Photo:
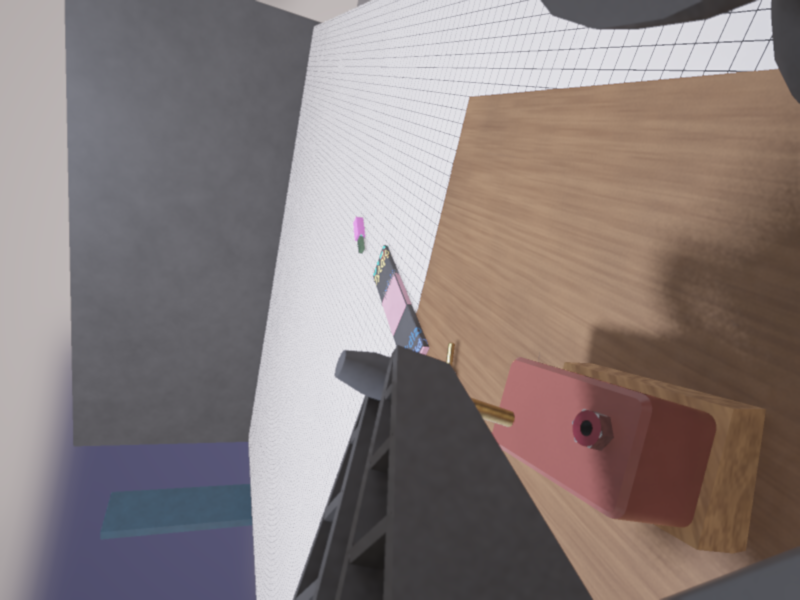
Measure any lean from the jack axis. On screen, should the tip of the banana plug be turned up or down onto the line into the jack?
up

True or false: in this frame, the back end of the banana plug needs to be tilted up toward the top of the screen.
False

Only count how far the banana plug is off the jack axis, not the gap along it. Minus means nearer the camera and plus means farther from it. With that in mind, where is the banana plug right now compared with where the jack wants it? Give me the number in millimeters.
+2.4 mm

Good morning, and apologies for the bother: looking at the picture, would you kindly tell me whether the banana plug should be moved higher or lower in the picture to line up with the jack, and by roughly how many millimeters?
Higher, by 2.0 mm

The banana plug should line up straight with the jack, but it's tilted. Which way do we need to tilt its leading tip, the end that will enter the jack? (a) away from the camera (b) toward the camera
a

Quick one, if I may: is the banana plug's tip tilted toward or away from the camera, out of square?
Toward
